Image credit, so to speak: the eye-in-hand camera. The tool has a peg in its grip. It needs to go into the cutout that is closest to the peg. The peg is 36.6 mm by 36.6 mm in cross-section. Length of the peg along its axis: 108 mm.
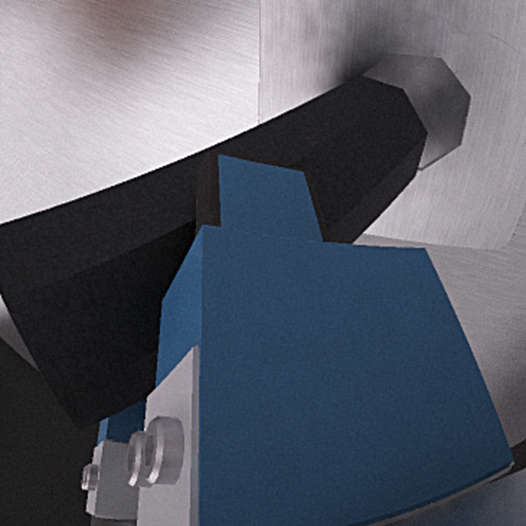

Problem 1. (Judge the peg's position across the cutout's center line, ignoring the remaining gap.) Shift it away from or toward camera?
Toward
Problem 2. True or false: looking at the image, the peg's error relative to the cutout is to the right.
False
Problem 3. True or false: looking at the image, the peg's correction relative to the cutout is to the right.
True
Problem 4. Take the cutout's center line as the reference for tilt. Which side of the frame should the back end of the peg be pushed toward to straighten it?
Right
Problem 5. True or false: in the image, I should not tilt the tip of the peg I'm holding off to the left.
False
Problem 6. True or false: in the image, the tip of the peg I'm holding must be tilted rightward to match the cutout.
False
